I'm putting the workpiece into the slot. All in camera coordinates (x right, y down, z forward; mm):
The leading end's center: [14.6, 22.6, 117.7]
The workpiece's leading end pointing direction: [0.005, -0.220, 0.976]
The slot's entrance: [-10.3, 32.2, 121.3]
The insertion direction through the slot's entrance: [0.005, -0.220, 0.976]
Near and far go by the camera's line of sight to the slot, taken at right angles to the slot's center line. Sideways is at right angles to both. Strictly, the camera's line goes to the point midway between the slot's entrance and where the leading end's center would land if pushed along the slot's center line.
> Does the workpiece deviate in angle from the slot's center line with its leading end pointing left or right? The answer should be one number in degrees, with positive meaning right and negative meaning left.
0

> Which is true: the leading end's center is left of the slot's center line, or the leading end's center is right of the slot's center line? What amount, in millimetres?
25 mm right

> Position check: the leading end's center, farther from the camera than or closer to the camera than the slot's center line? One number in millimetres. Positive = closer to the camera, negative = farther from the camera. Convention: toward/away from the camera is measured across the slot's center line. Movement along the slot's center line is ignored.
9

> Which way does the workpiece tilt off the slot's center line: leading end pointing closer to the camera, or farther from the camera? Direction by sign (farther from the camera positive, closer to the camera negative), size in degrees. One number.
0
